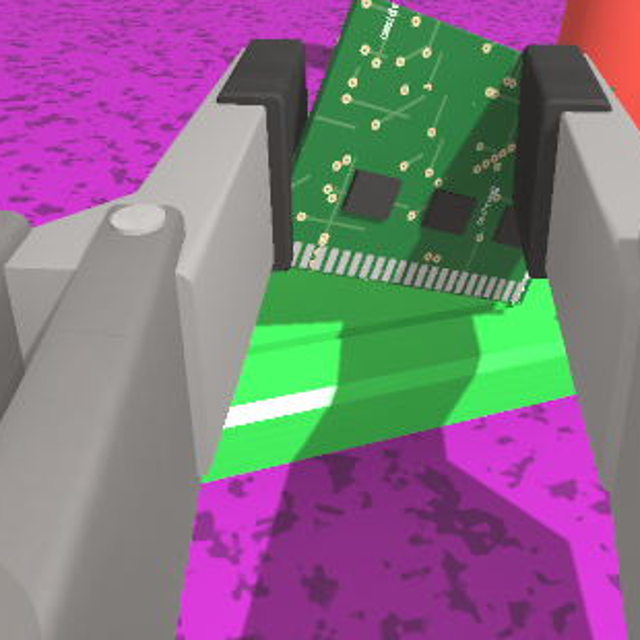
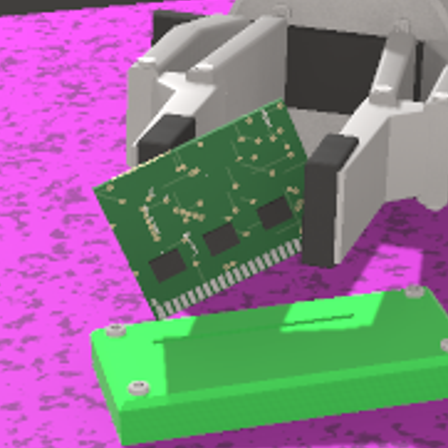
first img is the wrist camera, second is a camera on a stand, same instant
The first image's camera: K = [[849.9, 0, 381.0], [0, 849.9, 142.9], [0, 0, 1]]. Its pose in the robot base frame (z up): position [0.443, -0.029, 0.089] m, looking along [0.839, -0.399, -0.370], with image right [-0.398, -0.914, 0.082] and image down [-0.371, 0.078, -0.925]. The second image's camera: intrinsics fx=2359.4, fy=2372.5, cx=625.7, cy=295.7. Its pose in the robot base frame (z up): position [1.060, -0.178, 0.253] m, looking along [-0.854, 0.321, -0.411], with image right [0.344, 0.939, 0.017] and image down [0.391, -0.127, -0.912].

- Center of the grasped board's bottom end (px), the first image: (401, 284)
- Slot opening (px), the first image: (381, 326)
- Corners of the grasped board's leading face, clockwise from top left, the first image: (258, 258), (513, 300), (518, 305), (262, 264)
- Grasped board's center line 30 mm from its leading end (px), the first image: (476, 99)
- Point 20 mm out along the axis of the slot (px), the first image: (391, 215)
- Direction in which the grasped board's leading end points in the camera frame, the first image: [-0.36, 0.92, 0.17]
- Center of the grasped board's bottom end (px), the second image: (248, 276)
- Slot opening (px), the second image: (254, 328)
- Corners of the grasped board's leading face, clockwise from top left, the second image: (157, 319), (335, 231), (337, 234), (159, 322)
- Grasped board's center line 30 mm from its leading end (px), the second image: (201, 173)
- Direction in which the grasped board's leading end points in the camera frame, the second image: [0.28, 0.79, 0.54]
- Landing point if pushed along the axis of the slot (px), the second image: (250, 319)
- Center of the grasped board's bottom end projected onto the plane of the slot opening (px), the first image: (394, 347)

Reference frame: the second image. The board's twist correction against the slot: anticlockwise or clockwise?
The twist correction is clockwise.

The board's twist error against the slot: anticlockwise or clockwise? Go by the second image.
The twist error is anticlockwise.

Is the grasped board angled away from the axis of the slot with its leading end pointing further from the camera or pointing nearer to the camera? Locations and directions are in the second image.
Further

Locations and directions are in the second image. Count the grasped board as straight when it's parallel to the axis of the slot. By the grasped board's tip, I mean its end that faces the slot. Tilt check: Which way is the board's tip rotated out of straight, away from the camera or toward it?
The tip is rotated 7.1° away from the camera.

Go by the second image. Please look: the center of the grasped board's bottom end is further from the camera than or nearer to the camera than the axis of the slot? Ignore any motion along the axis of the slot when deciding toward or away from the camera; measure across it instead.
Further

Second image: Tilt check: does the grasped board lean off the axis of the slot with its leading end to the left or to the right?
Right

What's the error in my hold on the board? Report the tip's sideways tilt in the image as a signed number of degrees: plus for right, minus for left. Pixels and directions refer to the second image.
18.5°

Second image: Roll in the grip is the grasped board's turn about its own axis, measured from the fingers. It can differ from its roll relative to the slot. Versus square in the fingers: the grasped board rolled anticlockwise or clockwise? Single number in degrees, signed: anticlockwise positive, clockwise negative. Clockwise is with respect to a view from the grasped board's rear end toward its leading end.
31.9
